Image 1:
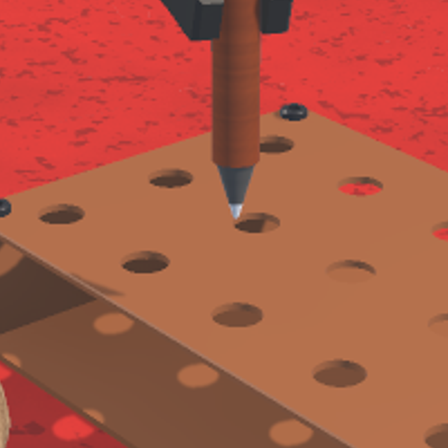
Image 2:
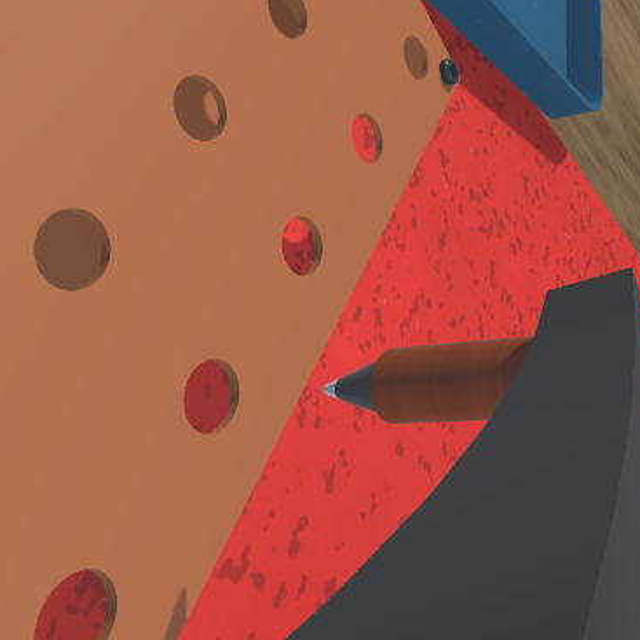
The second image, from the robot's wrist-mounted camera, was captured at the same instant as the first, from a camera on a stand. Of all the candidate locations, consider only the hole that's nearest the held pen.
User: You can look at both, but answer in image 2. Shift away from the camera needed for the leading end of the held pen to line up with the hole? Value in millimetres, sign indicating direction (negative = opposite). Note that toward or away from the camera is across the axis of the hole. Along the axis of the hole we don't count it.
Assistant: 1
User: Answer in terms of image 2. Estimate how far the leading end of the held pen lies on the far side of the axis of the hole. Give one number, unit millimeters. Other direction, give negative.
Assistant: -1
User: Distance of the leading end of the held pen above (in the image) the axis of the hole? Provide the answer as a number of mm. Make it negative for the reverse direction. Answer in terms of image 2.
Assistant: -1
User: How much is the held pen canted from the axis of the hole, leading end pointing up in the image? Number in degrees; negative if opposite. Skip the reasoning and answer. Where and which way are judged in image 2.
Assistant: 1
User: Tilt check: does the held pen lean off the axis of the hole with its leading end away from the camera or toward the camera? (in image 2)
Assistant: away
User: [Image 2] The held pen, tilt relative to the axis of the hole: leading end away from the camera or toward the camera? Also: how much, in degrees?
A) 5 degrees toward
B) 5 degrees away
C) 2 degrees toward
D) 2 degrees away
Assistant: B
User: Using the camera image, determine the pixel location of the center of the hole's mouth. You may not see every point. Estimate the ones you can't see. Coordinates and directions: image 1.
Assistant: x=237, y=315
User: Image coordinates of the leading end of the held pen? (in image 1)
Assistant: x=235, y=217
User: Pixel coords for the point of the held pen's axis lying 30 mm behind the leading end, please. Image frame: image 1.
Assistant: x=235, y=70
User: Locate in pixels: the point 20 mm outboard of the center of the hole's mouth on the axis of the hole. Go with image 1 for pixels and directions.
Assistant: x=237, y=224
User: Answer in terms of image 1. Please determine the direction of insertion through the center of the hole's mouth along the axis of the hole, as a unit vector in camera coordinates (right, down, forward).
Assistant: [0.01, 0.91, 0.42]
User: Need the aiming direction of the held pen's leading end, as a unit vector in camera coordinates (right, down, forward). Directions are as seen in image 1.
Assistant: [0.01, 0.94, 0.34]
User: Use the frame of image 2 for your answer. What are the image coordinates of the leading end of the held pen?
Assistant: x=325, y=389
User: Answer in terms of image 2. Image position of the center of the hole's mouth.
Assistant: x=212, y=395
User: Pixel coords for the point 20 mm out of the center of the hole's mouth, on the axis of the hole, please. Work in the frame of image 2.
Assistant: x=325, y=385
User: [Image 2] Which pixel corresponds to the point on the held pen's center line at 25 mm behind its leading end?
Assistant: x=479, y=379
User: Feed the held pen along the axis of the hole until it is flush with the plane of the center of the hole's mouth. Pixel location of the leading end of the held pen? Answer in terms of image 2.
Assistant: x=206, y=400
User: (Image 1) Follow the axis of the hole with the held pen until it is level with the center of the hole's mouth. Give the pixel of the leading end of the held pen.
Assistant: x=235, y=312
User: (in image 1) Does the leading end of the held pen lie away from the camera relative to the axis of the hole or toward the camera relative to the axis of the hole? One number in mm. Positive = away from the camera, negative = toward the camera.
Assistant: 1
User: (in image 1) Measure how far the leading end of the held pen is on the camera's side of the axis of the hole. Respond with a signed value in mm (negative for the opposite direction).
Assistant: -1
